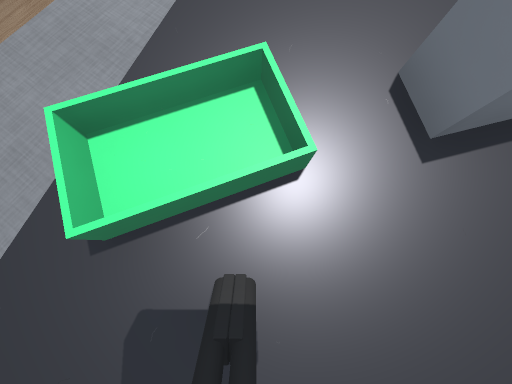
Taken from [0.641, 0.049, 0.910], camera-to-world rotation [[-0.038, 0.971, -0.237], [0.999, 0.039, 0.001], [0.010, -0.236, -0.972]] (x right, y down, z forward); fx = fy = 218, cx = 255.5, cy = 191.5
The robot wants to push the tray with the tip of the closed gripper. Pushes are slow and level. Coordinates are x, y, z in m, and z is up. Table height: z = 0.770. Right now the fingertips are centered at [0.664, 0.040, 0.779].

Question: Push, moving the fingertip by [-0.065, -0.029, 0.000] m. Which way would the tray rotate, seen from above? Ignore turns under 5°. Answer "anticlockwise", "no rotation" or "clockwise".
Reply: no rotation

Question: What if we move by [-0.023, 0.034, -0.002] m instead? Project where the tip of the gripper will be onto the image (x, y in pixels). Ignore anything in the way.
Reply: [296, 245]

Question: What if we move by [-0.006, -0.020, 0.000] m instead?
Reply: [200, 273]

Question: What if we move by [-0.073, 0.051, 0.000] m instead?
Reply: [322, 166]
